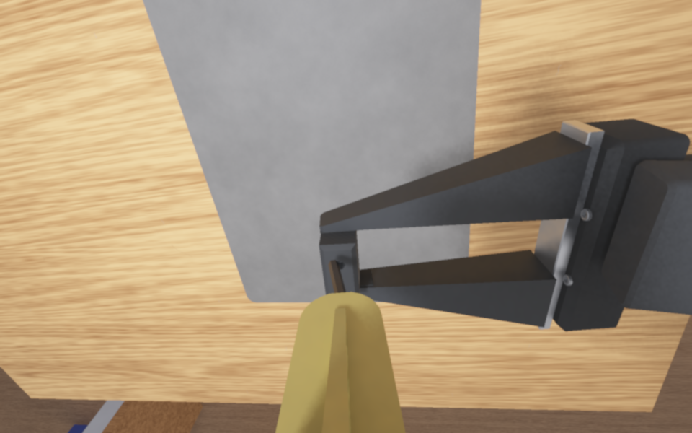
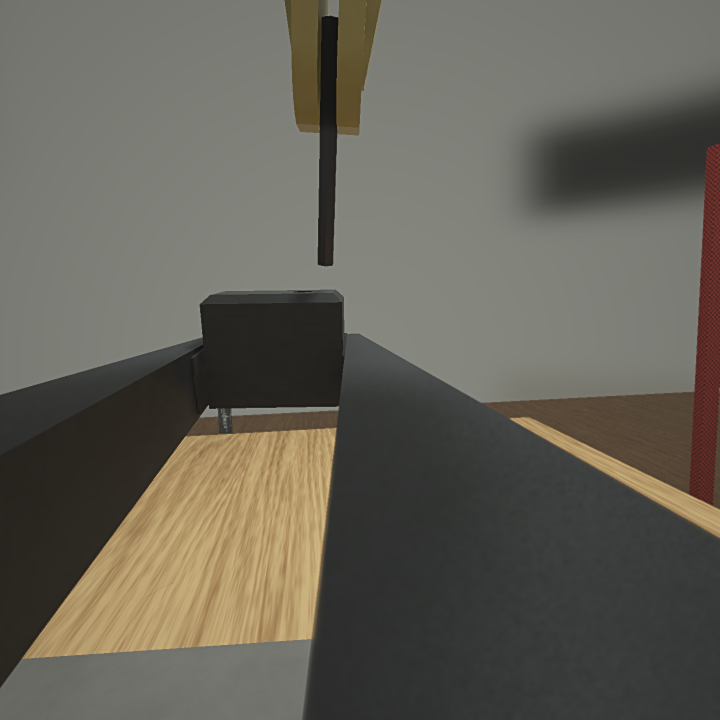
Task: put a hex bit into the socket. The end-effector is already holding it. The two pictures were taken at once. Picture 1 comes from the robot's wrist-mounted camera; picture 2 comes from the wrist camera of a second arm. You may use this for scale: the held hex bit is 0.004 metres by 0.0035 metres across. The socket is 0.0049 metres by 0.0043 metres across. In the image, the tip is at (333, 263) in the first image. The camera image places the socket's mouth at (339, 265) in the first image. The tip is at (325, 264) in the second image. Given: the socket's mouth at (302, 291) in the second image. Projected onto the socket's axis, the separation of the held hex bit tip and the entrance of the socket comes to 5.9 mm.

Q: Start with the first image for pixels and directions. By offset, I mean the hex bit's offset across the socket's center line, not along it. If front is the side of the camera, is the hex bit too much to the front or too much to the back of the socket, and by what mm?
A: Too much to the front, 5.0 mm.

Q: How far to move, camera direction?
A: 5.0 mm away from the camera.

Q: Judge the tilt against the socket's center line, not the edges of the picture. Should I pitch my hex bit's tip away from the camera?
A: No.

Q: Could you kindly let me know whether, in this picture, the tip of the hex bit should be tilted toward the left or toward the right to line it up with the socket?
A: The tip should be tilted toward the right.

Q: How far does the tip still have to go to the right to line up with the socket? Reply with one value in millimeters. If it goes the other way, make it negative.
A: 2.5

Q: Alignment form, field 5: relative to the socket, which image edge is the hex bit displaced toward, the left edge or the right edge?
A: Left edge
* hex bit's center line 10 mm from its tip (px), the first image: (336, 277)
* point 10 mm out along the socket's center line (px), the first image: (338, 280)
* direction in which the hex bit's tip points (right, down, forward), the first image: [-0.16, -0.40, 0.90]
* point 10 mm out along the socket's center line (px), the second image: (300, 246)
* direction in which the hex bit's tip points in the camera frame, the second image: [-0.05, 0.92, 0.40]
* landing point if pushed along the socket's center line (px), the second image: (326, 290)
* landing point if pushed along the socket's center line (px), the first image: (334, 254)

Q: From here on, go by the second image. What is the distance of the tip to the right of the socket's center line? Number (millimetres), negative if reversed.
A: 5.5

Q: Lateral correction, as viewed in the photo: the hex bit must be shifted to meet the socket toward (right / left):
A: Left

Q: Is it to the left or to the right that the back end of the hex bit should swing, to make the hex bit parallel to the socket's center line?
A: left

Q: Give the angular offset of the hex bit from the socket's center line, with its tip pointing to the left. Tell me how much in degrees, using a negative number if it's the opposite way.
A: 3
